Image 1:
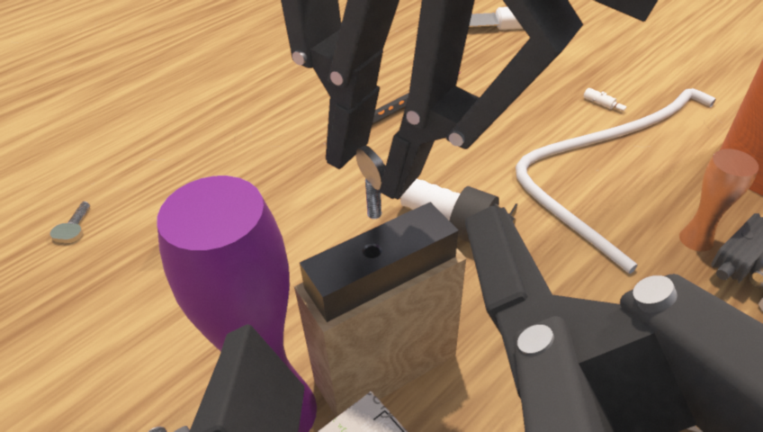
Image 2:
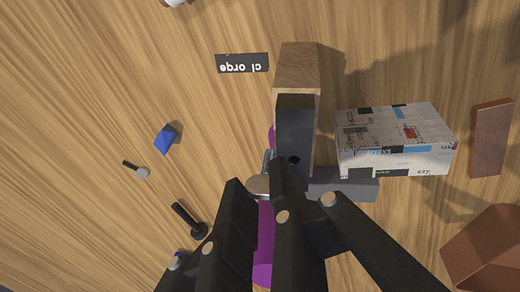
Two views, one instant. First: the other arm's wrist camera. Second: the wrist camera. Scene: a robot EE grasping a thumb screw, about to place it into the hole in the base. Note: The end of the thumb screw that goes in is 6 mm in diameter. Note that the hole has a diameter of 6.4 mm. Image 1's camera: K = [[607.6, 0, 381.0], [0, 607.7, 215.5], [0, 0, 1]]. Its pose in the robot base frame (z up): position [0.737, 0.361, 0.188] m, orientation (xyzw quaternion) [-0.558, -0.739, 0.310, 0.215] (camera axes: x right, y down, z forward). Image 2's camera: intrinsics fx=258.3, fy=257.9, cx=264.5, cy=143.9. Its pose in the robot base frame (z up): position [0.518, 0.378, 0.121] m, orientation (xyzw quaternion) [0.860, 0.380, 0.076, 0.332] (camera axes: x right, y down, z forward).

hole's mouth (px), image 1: (372, 250)
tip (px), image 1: (374, 214)
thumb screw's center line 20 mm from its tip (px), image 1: (372, 177)
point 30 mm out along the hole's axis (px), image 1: (368, 194)
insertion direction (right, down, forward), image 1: [0.03, 0.70, 0.72]
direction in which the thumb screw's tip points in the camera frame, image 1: [0.03, 0.70, 0.71]
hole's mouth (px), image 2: (294, 160)
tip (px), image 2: (270, 152)
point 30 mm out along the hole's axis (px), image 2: (292, 202)
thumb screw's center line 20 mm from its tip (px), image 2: (265, 179)
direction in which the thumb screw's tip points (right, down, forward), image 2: [0.12, -0.63, 0.77]
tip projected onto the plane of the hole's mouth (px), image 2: (271, 147)
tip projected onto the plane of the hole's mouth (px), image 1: (374, 221)
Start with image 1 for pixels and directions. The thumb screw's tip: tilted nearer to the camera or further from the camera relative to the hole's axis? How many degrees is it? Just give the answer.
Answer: 0.0°
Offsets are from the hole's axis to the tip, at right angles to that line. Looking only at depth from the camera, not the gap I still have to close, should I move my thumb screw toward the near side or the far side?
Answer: Toward the near side.
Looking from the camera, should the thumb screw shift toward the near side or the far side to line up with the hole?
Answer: Near side
